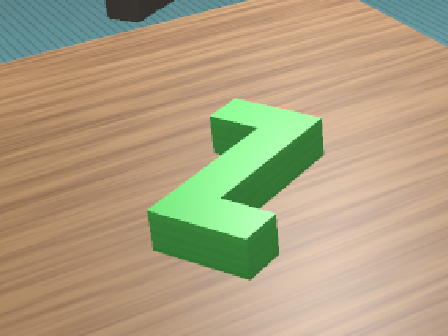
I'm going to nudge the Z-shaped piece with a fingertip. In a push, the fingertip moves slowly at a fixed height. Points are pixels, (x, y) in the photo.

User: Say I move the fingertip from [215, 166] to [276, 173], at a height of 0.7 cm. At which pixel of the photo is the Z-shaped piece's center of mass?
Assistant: [242, 180]

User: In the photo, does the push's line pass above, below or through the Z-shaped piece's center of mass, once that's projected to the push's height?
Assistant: Above it

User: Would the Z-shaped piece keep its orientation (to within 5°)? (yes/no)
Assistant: no
